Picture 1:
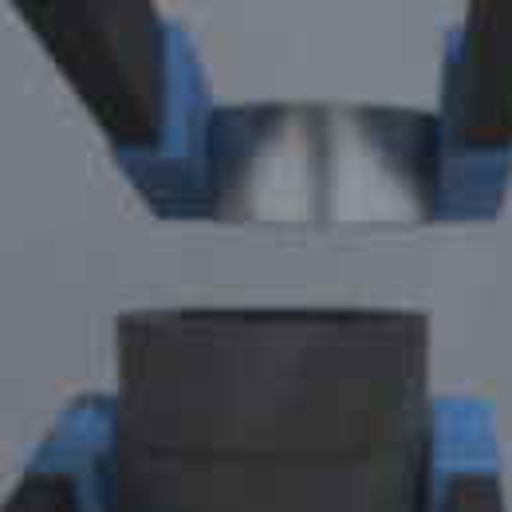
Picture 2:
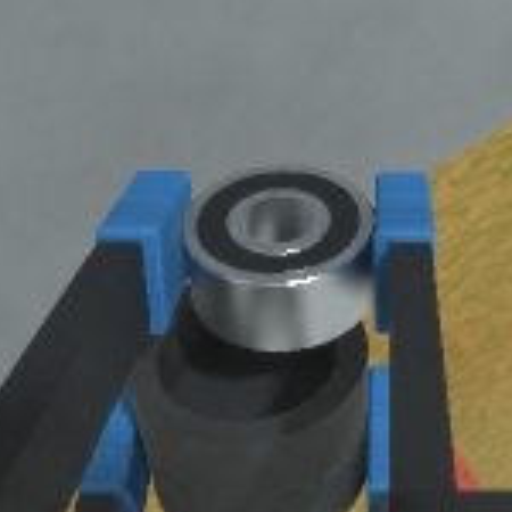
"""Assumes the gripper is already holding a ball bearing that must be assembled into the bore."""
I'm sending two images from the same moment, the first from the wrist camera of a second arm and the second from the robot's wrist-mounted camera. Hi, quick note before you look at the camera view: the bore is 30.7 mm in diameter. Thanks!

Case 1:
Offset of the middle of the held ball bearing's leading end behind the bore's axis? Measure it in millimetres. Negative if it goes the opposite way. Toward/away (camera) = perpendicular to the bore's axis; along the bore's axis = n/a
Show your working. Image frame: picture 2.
Picture 2: leading end at (284, 284), bore at (248, 347)
Picture 1: leading end at (325, 224), bore at (275, 314)
Let g be the gap along the axis, d the offset away from picture 2's camera, and s the offset to the right in picture 2
s ≈ 7.0 mm
In picture 2 it looks 9.4 mm out along the axis: 0.7 g + 0.72 d - 0.02 s = 9.4
In picture 1 it looks 11.8 mm out along the axis: 1.0 g + 0.06 d = 11.8
Solving: g = 11.7 mm, d = 1.9 mm
Final answer: 1.9
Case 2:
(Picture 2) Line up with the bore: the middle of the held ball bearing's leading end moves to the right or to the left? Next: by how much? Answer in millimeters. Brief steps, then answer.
Leading end at (284, 284), bore at (248, 347)
Gap along the axis ≈ 11.7 mm
Pushed straight in, it lands at (288, 334)
Its miss has a component of 41.2 px to the right
Scale that way ≈ 5.91 px/mm
Offset = 41.2 / 5.91 = 7.0 mm
Final answer: left, 7.0 mm
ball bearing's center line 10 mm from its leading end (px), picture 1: (324, 146)
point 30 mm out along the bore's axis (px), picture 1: (270, 74)
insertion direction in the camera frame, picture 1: [-0.01, 0.98, 0.20]
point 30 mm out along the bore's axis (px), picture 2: (231, 208)
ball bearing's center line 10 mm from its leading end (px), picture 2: (280, 238)
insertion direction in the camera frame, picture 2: [-0.02, 0.77, 0.64]
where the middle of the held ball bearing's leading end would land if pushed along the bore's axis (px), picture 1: (326, 313)
